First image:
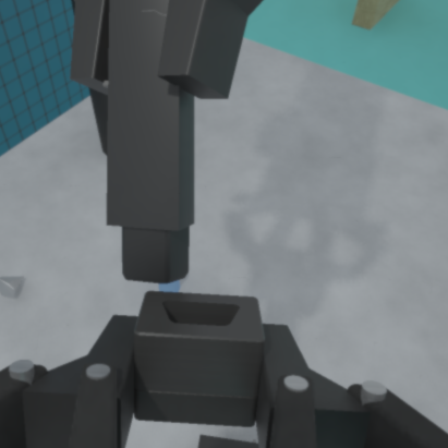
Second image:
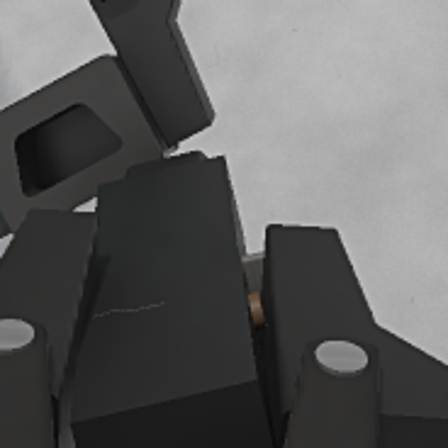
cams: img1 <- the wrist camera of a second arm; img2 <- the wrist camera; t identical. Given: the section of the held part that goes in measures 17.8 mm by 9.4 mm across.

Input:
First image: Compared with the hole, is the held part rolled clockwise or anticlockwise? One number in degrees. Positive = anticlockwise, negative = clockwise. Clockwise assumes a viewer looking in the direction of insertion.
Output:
-15

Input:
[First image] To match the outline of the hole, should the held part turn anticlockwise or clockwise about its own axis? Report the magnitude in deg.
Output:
15 deg anticlockwise

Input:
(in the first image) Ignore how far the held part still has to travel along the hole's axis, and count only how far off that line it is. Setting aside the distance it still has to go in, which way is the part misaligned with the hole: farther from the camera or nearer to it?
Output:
Farther

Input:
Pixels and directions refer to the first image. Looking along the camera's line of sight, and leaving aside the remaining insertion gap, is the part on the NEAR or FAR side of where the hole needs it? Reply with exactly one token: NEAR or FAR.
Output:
FAR

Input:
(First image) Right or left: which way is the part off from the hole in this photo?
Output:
It's off to the left.

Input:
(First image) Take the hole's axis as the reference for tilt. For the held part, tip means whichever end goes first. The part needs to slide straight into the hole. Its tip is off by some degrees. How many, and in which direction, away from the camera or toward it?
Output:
12 degrees, toward the camera.
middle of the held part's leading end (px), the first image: [151, 278]
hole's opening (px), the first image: [200, 313]
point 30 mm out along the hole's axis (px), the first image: [207, 187]
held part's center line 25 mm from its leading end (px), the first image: [151, 180]
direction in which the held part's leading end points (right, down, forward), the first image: [-0.02, 0.98, 0.18]
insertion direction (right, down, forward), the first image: [-0.05, 0.93, 0.38]
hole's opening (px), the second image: [61, 146]
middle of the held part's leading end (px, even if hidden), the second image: [170, 183]
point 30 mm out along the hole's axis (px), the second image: [13, 164]
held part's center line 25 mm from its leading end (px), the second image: [171, 233]
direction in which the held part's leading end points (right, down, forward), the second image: [-0.02, -0.16, 0.99]
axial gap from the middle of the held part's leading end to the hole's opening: 1 mm
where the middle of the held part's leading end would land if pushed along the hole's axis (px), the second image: [171, 181]
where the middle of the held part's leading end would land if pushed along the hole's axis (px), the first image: [151, 283]

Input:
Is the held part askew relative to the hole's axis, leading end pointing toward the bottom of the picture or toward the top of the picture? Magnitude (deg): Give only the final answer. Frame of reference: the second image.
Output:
9 deg up

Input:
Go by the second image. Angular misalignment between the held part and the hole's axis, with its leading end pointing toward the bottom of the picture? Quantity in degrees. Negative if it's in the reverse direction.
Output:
-9
